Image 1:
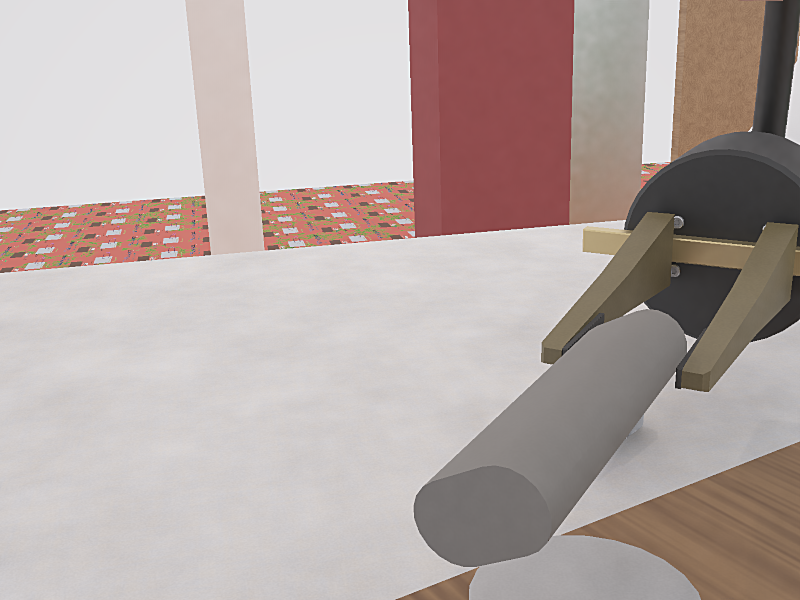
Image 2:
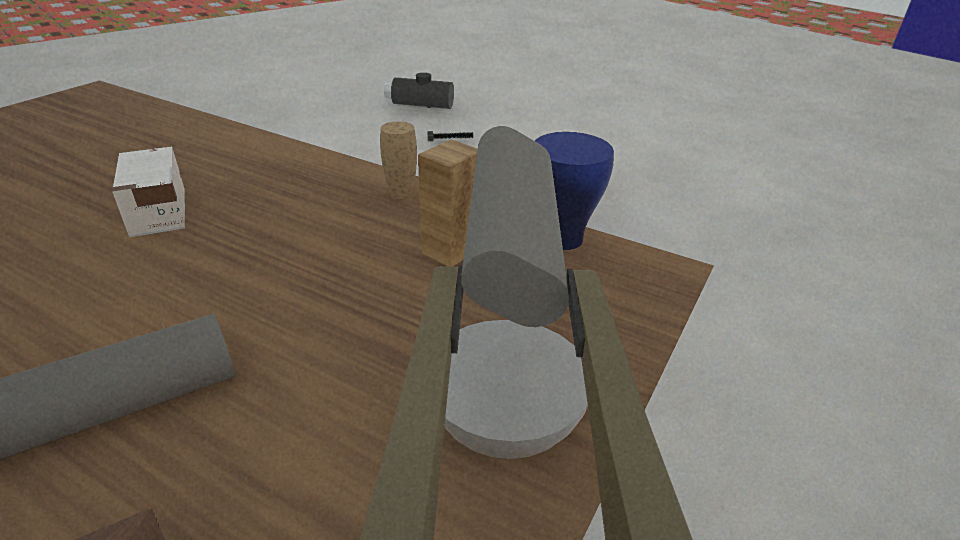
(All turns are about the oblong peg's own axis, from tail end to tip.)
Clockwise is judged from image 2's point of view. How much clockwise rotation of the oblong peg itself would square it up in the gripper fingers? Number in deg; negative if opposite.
-29
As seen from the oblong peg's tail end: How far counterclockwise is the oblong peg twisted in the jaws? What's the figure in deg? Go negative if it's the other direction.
-29
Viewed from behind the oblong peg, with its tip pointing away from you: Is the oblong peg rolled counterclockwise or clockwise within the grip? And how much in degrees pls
clockwise, 29°
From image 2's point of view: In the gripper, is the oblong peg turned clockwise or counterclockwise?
clockwise
